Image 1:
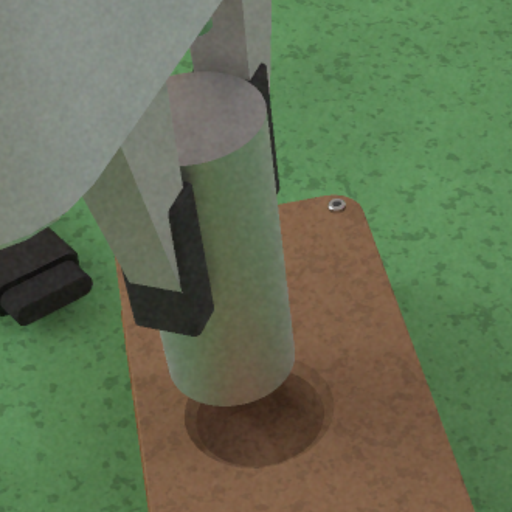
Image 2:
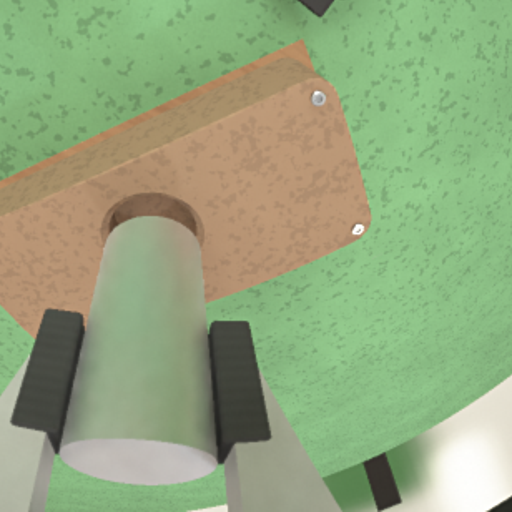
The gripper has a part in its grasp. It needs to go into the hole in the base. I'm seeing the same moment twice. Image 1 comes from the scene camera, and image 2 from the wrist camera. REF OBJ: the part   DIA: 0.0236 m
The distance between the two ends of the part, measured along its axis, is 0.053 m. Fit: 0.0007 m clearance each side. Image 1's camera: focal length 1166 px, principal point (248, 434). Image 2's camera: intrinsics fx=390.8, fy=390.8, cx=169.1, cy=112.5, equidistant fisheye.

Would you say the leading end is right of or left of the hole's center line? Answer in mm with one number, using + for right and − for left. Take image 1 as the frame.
-3.5
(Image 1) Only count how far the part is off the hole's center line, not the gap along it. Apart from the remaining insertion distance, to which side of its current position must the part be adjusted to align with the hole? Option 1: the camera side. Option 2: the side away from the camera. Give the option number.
1
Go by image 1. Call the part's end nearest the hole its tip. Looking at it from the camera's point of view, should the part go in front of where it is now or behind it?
front
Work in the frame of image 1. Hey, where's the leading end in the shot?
(231, 358)
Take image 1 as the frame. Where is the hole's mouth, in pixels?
(258, 409)
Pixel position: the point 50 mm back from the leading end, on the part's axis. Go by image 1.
(191, 133)
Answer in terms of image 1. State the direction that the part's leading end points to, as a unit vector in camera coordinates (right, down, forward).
[0.11, 0.63, 0.77]
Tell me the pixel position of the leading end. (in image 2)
(152, 254)
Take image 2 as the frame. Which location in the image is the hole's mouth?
(152, 236)
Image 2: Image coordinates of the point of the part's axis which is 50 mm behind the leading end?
(138, 449)
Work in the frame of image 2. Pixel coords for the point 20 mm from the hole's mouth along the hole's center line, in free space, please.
(149, 286)
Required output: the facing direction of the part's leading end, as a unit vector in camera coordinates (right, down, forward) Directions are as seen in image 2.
[0.01, -0.33, 0.94]
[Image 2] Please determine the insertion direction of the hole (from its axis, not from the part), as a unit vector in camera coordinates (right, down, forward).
[0.00, -0.33, 0.94]
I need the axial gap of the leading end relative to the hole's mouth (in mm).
12.8 mm
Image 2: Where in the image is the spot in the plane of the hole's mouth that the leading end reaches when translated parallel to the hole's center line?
(154, 224)
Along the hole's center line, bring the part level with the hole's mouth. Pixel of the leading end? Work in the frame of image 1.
(239, 404)
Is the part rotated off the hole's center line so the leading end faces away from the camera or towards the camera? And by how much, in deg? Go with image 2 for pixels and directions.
towards, 0.1°
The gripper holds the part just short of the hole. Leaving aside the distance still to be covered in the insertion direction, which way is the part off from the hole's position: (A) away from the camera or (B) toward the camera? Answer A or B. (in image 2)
B
